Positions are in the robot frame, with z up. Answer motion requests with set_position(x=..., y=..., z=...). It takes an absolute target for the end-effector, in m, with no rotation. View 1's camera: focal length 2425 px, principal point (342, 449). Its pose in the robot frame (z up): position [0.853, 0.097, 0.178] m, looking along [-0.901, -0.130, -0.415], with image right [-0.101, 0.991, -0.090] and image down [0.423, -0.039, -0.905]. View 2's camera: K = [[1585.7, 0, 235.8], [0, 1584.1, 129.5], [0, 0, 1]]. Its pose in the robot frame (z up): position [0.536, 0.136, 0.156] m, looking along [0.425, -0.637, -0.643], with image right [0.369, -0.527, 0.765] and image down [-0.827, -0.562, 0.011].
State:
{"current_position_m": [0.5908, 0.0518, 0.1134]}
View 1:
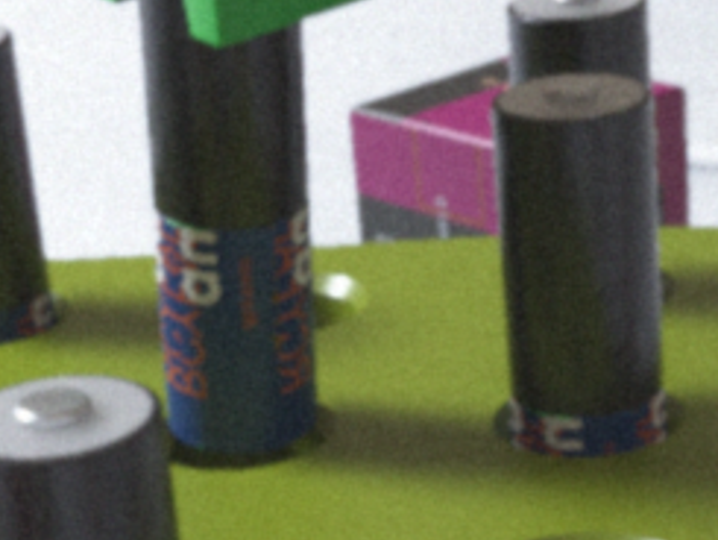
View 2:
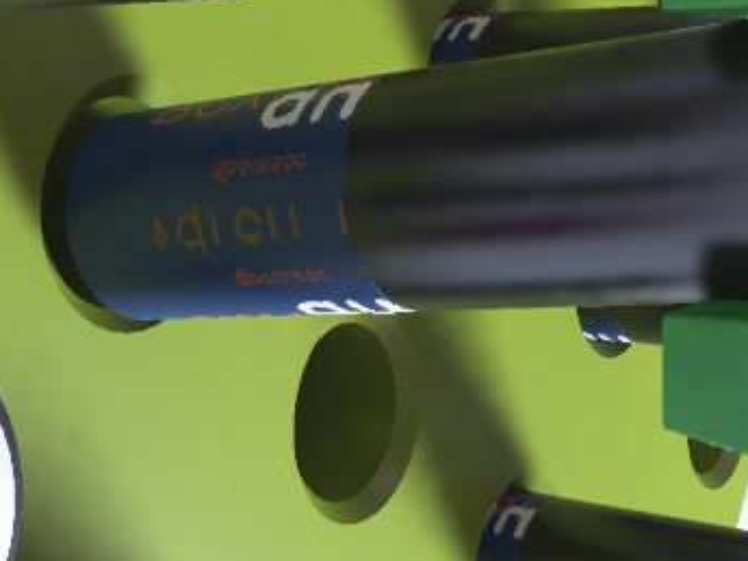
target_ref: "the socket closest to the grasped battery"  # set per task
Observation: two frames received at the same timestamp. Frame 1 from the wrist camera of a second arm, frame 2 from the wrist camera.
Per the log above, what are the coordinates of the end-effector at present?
[0.5908, 0.0518, 0.1134]
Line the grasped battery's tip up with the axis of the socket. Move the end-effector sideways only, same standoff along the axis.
set_position(x=0.5920, y=0.0518, z=0.1134)
